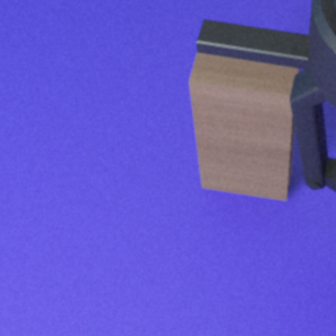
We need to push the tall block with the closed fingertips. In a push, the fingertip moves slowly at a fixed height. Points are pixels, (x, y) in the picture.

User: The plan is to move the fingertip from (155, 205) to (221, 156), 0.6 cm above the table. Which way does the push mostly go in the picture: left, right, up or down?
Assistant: right

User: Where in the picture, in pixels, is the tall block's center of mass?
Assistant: (245, 130)

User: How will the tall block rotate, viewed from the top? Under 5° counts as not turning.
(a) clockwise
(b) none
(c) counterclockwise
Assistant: a
